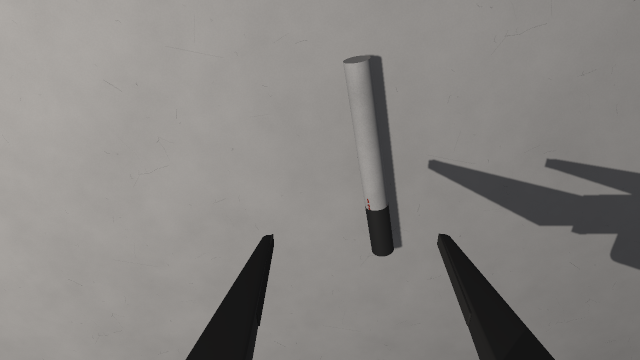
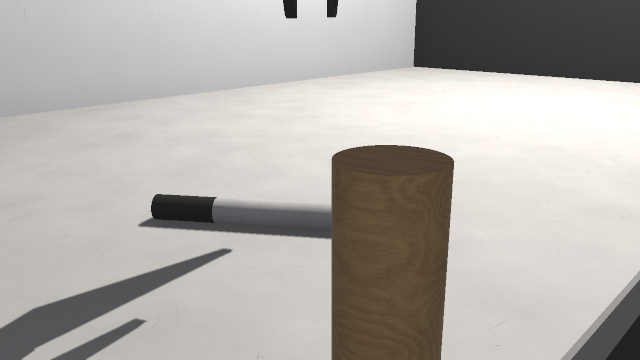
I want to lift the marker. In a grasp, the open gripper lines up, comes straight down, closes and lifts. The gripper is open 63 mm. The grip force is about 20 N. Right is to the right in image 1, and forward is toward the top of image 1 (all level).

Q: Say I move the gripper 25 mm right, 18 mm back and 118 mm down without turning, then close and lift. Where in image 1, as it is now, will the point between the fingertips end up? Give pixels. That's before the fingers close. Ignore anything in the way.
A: [381, 151]

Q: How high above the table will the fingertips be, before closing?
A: 5 mm

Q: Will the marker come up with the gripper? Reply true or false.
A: true

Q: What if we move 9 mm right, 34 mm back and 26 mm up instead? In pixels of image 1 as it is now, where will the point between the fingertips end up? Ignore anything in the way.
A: [381, 356]

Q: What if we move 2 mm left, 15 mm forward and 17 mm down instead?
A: [349, 183]
